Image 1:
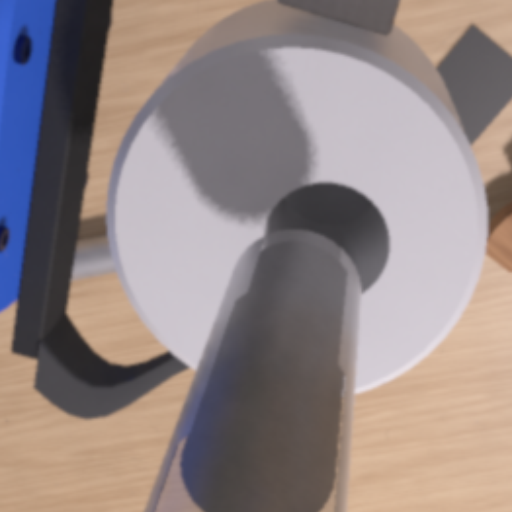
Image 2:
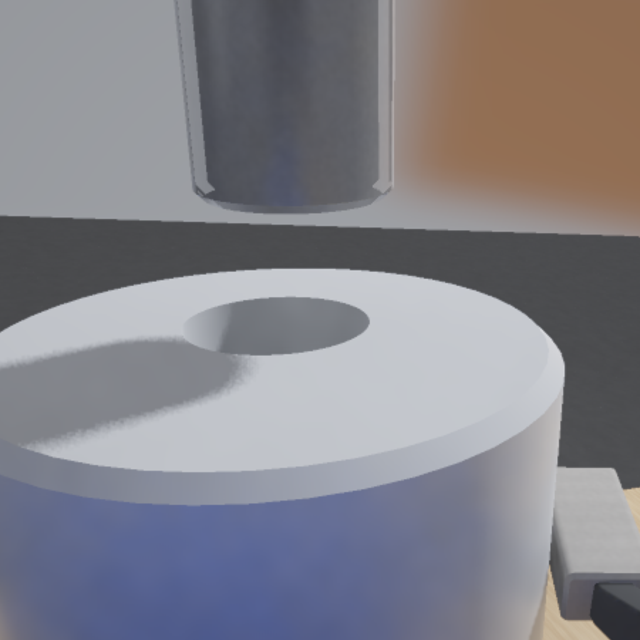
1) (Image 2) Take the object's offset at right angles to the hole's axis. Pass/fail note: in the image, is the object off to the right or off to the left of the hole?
Off to the right
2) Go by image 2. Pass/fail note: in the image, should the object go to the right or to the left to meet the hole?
To the left
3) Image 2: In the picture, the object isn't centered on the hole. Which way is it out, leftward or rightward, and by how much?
Rightward, 2.9 mm
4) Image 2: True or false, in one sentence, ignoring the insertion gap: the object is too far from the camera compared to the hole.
False, it is not too far from the camera.
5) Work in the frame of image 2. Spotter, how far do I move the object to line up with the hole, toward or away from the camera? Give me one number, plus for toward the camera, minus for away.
-4.4 mm
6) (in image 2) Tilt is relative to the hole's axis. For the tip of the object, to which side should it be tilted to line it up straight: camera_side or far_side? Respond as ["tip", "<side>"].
["tip", "camera_side"]
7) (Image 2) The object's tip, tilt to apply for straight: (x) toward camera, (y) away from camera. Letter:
x
